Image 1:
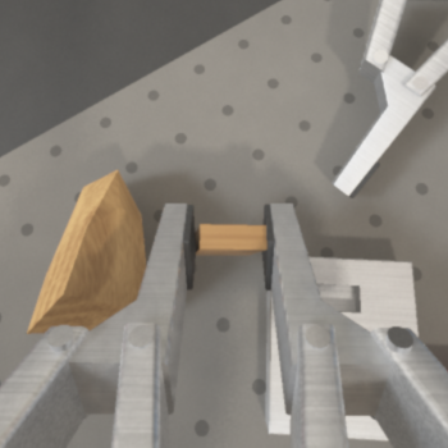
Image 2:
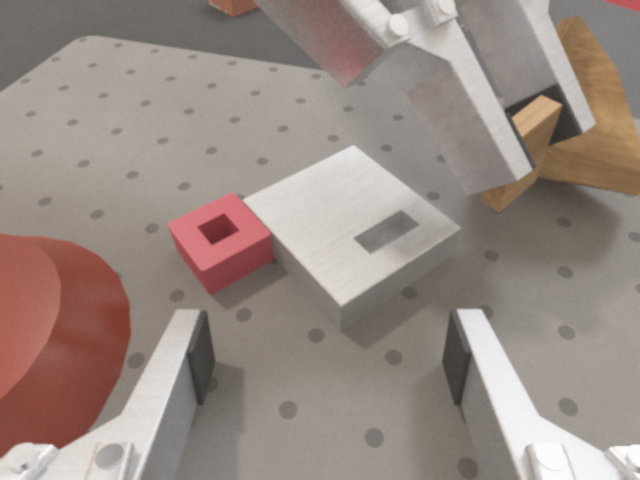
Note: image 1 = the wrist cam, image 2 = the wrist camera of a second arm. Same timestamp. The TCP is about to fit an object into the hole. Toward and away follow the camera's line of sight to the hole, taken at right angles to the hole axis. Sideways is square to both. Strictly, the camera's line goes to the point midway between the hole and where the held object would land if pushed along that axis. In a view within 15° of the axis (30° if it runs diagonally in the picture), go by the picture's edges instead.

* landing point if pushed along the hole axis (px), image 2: (502, 206)
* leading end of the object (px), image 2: (508, 191)
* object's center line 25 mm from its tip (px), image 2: (527, 126)
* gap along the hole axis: 6.4 mm
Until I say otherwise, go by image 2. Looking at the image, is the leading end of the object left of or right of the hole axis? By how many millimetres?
right, 30.9 mm
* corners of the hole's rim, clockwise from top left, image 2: (352, 238), (401, 209), (420, 224), (371, 255)
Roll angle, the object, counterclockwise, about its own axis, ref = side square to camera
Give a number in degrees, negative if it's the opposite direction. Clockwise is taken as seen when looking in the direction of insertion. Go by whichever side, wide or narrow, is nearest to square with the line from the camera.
-25.7
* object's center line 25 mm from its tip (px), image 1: (232, 237)
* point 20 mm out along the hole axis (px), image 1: (346, 300)
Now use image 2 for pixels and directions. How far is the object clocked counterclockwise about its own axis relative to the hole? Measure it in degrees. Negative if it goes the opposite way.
+2.6
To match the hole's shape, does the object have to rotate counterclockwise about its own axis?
no
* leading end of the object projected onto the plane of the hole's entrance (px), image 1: (221, 246)
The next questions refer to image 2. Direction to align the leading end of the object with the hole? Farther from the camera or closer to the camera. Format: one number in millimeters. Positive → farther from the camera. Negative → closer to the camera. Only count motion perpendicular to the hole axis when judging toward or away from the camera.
-22.1
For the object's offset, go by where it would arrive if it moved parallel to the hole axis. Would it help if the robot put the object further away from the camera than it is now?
No
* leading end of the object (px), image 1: (220, 245)
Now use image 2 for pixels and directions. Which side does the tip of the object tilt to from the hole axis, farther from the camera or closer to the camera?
farther
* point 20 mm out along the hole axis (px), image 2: (393, 180)
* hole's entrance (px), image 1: (329, 297)
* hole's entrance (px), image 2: (386, 231)
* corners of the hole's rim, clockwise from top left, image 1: (299, 282), (359, 285), (361, 313), (299, 309)
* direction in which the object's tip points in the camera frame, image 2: [0.13, 0.59, 0.80]
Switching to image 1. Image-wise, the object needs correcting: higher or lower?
Lower
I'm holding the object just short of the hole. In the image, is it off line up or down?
up
